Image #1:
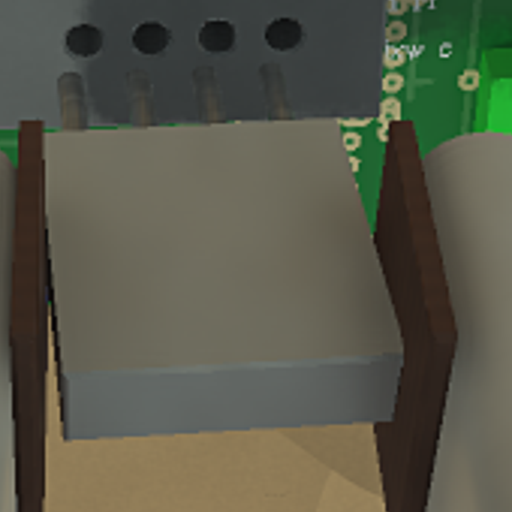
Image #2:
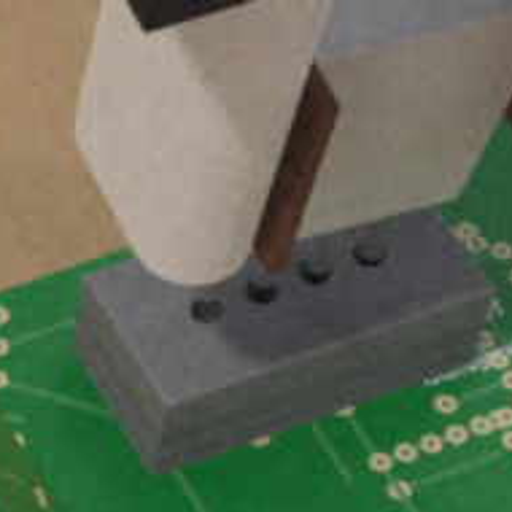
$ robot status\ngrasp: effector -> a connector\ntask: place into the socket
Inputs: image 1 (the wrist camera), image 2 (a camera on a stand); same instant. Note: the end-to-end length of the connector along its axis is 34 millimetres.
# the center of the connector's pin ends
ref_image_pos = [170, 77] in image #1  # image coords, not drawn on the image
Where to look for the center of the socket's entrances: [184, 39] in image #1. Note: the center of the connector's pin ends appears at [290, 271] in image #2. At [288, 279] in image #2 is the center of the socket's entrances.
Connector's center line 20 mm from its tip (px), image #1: [204, 252]
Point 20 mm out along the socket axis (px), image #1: [194, 185]
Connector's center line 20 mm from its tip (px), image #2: [361, 121]
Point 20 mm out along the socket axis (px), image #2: [327, 120]
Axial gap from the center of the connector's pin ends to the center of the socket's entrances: 3 mm
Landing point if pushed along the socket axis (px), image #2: [284, 295]
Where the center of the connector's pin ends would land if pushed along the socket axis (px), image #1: [169, 55]
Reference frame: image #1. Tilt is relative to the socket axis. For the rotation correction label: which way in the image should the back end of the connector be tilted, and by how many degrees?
Left, 4.5°
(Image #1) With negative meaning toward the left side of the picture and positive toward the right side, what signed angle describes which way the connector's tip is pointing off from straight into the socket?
-4.5°
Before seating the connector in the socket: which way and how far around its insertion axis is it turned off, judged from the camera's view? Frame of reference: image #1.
clockwise 2.1°
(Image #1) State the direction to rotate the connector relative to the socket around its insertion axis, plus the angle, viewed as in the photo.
counterclockwise, 2.1°
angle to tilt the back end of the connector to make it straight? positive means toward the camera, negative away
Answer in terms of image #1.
+6.0°
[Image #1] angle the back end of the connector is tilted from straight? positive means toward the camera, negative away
-6.0°
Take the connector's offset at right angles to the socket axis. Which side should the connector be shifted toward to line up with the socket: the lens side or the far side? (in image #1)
the lens side
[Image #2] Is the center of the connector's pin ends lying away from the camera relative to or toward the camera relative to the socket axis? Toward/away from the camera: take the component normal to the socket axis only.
Toward
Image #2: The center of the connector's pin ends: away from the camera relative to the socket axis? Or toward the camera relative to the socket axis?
Toward
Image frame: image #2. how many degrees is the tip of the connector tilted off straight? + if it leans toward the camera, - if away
-1.5°
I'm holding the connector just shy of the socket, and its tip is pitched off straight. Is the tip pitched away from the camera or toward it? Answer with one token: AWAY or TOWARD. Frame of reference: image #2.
AWAY
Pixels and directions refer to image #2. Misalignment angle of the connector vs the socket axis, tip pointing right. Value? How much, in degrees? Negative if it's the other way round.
-7.4
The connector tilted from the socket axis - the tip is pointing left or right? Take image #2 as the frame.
Left
